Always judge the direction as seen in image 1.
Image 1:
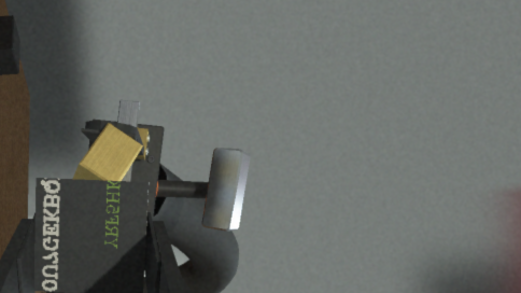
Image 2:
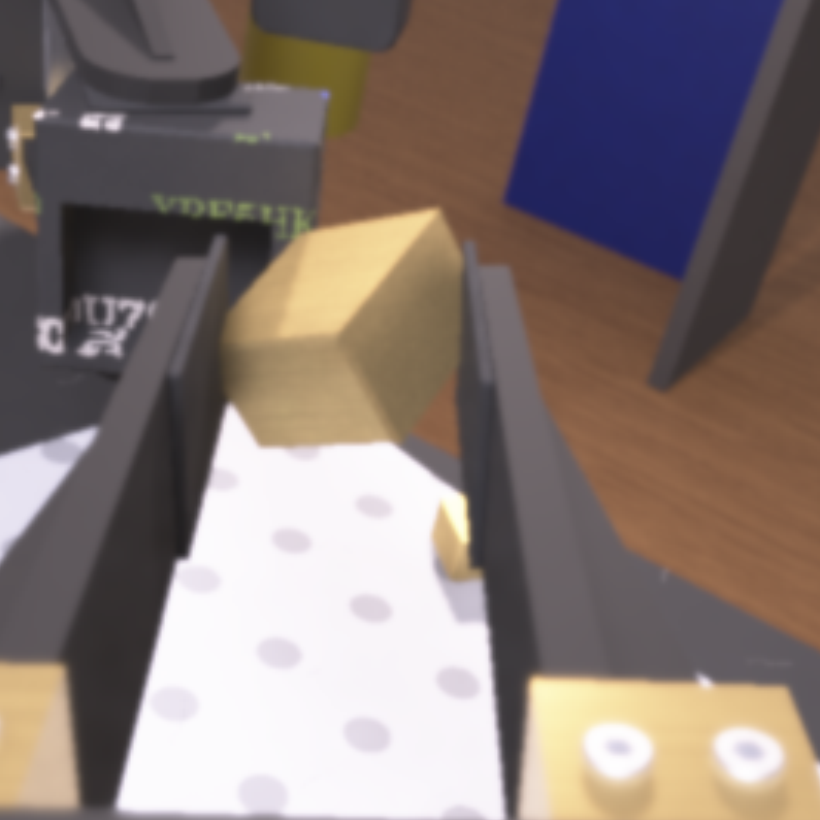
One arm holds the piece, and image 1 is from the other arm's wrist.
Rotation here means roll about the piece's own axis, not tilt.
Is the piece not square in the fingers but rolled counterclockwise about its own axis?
No
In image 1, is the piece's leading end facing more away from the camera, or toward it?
Toward
